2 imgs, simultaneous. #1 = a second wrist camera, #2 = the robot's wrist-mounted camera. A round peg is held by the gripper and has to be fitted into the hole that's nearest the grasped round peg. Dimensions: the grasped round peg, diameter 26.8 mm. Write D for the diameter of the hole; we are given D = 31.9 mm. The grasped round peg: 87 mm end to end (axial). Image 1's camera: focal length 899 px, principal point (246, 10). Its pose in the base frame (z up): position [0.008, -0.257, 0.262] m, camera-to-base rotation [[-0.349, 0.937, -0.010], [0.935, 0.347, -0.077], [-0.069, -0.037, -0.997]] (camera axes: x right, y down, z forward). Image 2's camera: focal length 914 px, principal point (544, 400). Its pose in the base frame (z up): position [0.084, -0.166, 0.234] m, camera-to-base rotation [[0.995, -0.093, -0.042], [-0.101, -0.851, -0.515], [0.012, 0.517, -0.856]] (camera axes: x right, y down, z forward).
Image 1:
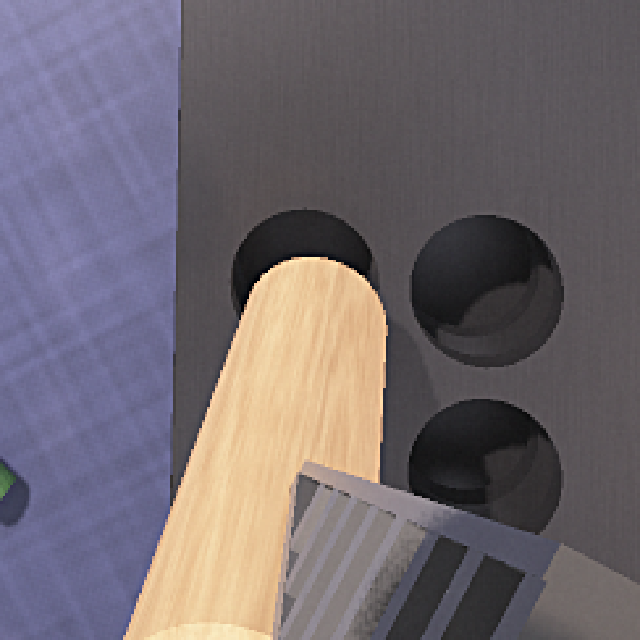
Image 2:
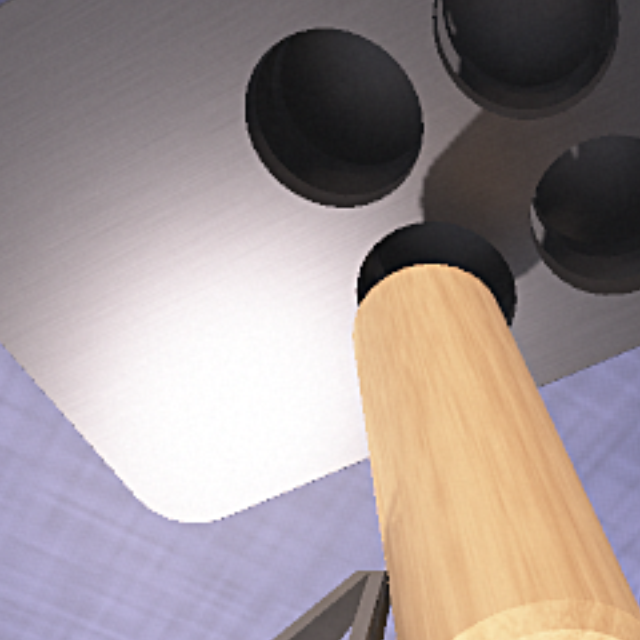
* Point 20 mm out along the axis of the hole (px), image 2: (427, 344)
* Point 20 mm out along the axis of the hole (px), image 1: (303, 312)
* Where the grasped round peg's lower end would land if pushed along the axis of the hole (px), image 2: (436, 285)

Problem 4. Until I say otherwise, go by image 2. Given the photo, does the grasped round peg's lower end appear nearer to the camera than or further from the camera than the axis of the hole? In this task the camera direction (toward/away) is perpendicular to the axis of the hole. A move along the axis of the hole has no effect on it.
Nearer
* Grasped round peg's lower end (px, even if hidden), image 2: (427, 329)
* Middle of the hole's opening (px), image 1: (304, 284)
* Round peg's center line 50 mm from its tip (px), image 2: (477, 494)
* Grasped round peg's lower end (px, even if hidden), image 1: (316, 318)
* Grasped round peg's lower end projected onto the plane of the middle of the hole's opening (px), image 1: (315, 290)

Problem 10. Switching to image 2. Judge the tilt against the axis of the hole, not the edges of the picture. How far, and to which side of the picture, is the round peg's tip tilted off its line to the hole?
13° to the left

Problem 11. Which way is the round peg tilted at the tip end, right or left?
Left
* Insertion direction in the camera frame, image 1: [0.07, 0.04, 1.00]
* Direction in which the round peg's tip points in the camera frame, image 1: [0.18, -0.17, 0.97]
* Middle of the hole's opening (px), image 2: (436, 297)
